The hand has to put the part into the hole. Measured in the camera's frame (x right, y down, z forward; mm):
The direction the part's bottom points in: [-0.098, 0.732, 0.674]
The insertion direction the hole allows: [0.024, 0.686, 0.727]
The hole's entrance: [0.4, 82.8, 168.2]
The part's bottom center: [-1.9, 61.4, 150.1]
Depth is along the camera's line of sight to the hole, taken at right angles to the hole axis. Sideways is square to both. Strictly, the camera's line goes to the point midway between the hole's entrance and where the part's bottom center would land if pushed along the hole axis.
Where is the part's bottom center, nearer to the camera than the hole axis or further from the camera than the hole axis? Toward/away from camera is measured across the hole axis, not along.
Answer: further

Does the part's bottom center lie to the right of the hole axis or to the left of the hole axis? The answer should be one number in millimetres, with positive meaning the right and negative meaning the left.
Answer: -1.4

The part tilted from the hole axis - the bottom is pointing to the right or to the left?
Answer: left

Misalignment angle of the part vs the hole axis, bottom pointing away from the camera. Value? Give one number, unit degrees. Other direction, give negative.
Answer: -3
